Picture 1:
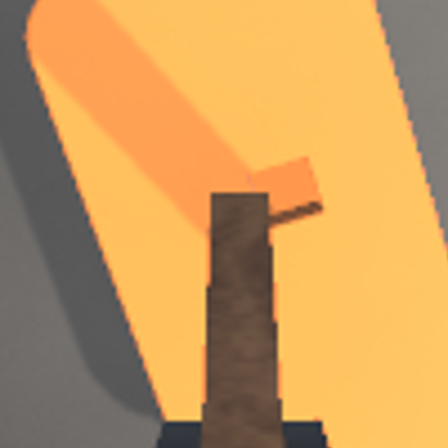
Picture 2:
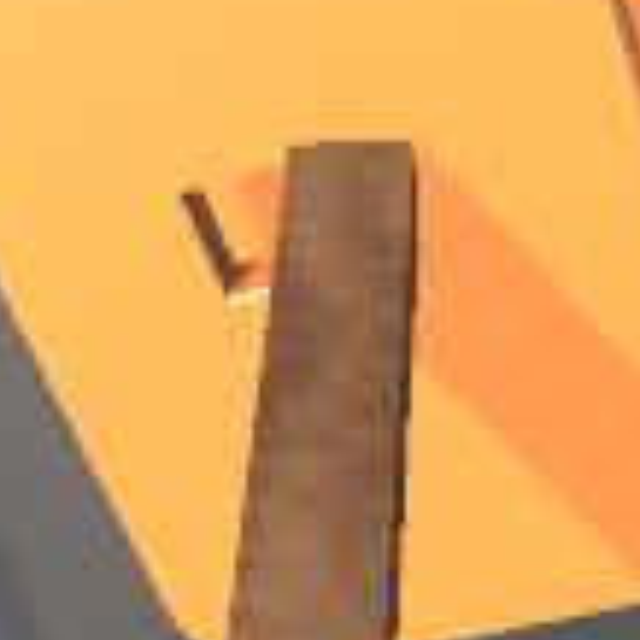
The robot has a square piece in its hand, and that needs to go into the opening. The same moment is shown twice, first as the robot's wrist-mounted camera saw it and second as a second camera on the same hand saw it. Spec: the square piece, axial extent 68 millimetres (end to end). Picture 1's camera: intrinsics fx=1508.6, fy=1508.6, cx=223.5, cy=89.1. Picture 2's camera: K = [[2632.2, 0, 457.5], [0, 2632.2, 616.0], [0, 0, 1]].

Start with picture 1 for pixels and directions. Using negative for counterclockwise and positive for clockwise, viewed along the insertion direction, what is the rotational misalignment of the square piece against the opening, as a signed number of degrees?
+16.7°
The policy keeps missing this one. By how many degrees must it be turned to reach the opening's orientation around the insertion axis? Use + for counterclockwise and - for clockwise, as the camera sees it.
16.7°
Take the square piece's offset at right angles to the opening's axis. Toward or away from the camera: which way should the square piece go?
Toward the camera
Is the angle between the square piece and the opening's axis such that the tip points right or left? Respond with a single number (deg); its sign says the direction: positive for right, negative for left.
2.2
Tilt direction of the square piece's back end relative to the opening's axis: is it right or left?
left
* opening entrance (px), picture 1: (285, 193)
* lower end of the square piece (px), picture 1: (240, 218)
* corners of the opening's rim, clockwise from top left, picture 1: (246, 175), (306, 157), (323, 211), (264, 229)
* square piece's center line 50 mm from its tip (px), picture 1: (242, 415)
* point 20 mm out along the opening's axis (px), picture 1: (297, 257)
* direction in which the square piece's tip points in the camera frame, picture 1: [0.01, -0.32, 0.95]
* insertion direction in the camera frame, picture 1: [-0.03, -0.32, 0.95]
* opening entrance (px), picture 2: (264, 233)
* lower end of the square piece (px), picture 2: (355, 192)
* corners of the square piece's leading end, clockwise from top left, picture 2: (289, 139), (414, 137), (419, 243), (297, 245)
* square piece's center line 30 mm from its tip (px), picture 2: (328, 491)
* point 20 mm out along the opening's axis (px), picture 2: (224, 423)
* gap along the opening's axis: 0 mm
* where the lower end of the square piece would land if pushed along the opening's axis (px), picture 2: (355, 190)
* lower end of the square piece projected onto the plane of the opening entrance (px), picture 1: (240, 217)
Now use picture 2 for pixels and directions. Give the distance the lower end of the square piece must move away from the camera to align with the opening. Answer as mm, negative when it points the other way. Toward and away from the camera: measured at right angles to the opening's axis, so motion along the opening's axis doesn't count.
5
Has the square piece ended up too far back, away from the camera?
No
